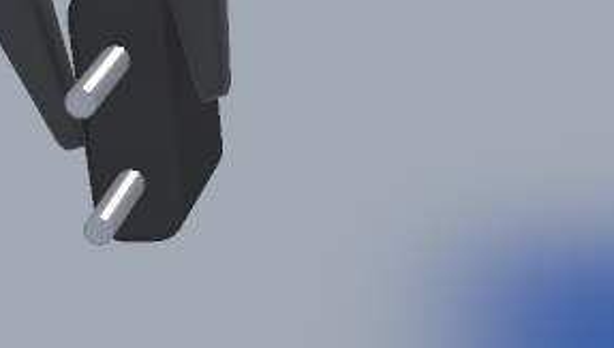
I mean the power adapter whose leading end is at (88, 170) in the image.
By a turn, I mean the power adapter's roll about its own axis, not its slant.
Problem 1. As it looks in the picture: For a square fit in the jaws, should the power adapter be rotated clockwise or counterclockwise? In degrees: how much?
counterclockwise, 15°
